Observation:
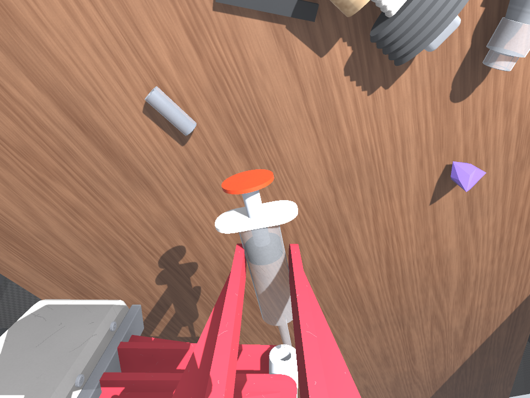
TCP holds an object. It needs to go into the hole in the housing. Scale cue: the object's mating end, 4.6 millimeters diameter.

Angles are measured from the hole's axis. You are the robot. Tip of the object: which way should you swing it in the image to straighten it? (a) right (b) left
b

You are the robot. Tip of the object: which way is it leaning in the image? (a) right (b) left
a

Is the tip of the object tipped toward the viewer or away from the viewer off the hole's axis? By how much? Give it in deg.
6 degrees away

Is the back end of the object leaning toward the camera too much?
Yes

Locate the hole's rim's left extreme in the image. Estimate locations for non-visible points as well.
[277, 354]

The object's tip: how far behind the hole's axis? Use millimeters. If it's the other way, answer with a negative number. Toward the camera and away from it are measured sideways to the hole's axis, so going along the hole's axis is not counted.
-2

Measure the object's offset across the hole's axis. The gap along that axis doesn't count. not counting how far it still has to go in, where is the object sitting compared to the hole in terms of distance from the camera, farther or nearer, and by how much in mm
nearer, 2 mm

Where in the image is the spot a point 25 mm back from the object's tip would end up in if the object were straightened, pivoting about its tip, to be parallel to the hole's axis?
[289, 303]

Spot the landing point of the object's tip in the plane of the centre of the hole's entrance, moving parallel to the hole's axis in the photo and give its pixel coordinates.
[287, 358]

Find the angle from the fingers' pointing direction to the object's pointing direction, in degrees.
88

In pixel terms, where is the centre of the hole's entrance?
[284, 355]

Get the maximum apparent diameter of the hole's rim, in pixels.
14

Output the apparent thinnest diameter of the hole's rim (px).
11

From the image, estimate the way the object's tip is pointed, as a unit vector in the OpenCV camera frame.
[0.20, 0.89, 0.40]

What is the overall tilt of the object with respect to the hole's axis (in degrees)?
13
